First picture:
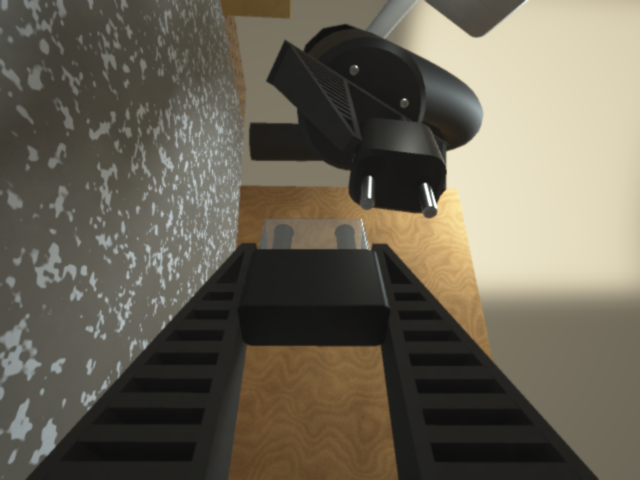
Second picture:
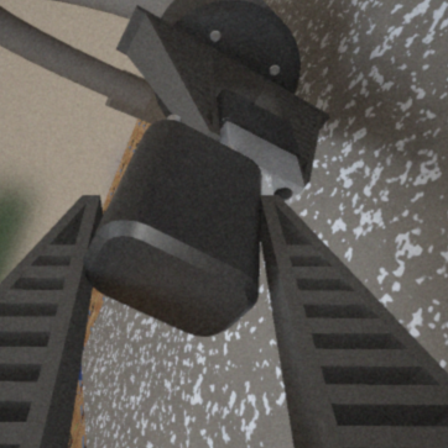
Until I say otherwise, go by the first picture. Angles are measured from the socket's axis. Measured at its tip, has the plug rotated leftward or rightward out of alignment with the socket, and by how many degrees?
Leftward, 8°
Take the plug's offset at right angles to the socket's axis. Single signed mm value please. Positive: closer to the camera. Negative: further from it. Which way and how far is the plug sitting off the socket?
2
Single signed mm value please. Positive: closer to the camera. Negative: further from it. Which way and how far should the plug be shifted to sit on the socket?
-2
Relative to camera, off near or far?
Near
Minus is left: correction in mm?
-27 mm
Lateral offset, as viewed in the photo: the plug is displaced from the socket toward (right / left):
Right
